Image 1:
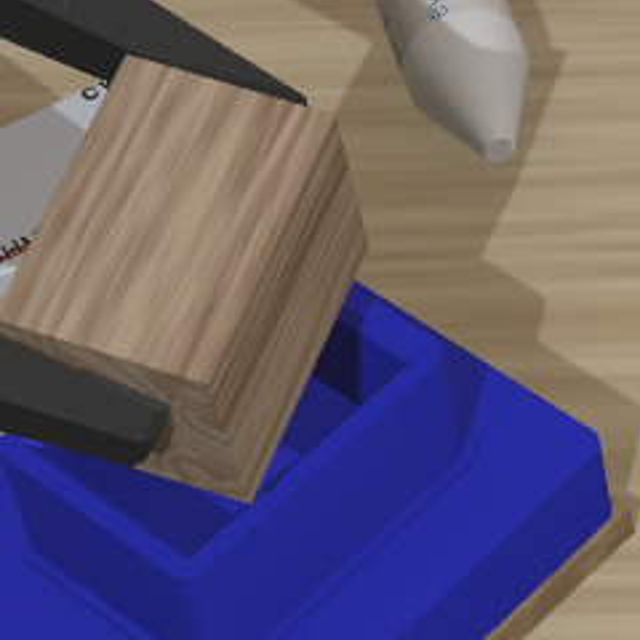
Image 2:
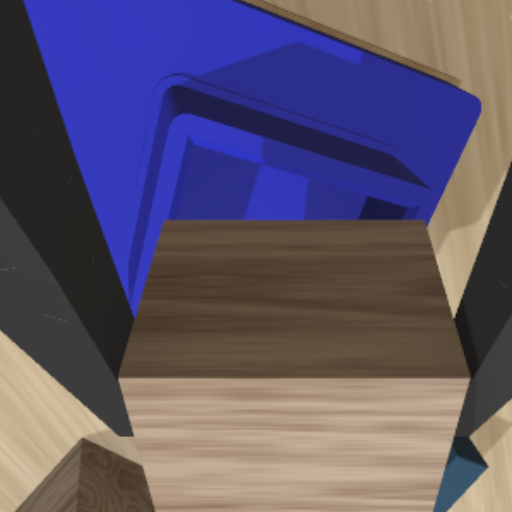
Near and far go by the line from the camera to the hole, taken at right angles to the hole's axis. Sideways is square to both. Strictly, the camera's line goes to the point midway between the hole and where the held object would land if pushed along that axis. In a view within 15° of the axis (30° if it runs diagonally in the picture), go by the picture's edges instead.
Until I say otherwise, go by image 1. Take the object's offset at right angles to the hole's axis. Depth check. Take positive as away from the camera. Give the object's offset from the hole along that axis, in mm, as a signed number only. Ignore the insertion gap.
-1.5
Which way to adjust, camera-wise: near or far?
Far.
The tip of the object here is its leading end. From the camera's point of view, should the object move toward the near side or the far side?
Toward the far side.
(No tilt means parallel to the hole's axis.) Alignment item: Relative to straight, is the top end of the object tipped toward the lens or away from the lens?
The top end is tipped 14° toward the lens.
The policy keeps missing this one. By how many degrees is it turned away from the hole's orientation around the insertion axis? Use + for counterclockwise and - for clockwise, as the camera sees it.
20°
